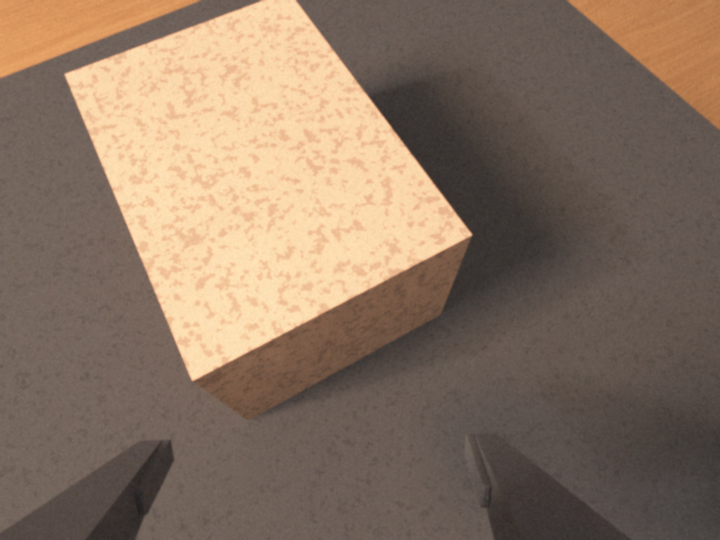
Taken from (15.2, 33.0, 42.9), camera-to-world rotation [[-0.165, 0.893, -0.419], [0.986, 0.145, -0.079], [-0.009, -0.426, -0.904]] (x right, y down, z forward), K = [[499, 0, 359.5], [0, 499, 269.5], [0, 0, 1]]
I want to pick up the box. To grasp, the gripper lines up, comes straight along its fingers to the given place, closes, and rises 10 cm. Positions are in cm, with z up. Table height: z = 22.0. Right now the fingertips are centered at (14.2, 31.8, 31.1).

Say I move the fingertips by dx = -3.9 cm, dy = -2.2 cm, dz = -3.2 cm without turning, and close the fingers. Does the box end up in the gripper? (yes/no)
no
